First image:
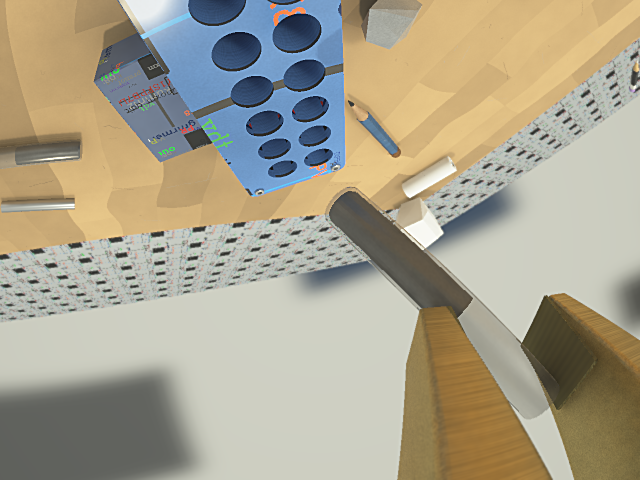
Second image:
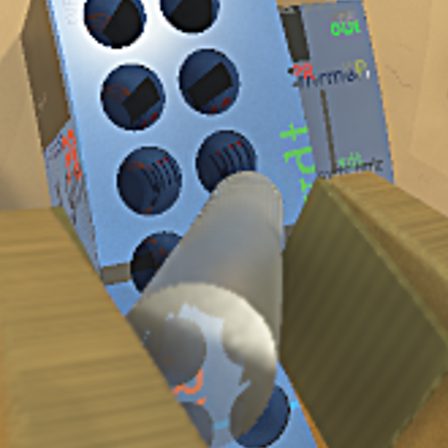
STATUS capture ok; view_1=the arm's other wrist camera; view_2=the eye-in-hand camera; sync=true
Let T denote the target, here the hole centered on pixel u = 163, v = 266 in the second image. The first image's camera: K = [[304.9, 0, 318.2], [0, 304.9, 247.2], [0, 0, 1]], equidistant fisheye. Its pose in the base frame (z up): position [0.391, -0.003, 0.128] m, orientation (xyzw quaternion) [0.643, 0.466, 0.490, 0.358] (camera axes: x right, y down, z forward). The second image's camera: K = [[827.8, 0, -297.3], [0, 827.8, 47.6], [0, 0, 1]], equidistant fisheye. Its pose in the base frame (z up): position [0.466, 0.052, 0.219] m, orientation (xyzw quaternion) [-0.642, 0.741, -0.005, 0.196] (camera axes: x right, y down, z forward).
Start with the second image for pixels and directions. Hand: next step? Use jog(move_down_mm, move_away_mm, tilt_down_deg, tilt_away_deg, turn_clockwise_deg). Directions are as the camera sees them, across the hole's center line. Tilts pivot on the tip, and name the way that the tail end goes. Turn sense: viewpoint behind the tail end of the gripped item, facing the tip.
jog(7.4, -2.7, -9, 24, 0)
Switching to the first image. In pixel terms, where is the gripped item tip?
[339, 203]
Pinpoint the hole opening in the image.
[304, 76]
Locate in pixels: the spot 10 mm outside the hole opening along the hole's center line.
[314, 97]
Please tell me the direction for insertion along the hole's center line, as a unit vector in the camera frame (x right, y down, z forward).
[-0.30, -0.92, 0.26]
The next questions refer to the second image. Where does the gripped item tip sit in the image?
[246, 211]
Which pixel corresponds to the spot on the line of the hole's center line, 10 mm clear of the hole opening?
[177, 266]
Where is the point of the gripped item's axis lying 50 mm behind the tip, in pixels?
[220, 290]
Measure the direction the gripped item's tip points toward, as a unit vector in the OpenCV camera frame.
[0.64, 0.04, 0.77]
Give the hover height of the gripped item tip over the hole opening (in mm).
41.9 mm
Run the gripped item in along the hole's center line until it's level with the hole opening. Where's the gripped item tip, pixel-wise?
[173, 227]
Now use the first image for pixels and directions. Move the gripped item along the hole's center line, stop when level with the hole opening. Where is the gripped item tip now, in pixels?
[297, 93]
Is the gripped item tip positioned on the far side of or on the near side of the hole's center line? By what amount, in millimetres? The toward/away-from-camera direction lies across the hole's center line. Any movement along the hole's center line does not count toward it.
Far side, 6.6 mm
